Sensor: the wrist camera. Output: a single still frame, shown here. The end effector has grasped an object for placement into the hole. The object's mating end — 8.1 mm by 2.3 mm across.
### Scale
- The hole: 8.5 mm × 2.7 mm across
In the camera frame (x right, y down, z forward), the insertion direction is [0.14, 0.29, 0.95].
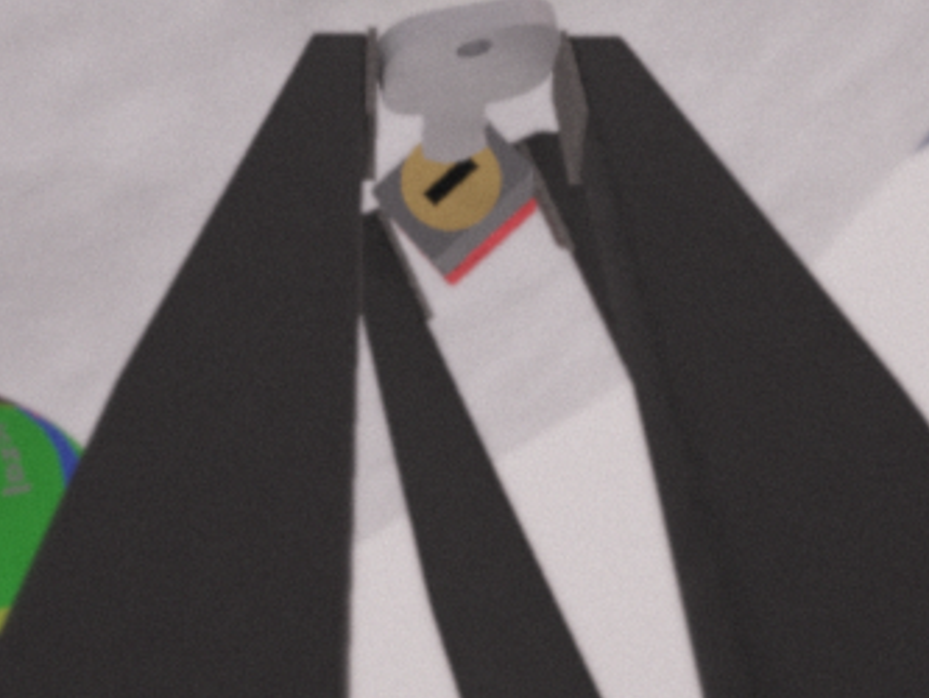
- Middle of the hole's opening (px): (450, 180)
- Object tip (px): (452, 153)
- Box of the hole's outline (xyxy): [422, 153, 479, 207]
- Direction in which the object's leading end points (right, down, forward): [0.00, 0.45, 0.89]
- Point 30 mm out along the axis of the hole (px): (430, 133)
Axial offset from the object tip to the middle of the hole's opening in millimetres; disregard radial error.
Hard to tell when looking along the axis: about 0 to 19 mm. A side view would settle it.
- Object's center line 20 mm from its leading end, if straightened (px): (438, 117)
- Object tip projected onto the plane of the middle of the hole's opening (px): (461, 176)
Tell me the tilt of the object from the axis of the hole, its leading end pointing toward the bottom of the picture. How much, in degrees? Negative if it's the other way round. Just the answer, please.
+10
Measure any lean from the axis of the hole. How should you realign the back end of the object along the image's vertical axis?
Tilt it down
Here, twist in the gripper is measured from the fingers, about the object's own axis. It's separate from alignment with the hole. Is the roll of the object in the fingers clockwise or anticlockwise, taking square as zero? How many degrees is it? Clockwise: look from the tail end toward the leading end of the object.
12° anticlockwise
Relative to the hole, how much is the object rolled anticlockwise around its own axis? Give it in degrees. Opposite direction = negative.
-29
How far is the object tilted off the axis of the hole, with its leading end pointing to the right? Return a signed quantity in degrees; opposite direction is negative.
-8
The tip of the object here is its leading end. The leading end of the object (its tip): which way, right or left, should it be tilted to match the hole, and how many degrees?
Right, 8°
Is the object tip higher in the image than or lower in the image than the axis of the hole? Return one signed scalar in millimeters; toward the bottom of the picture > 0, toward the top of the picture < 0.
0
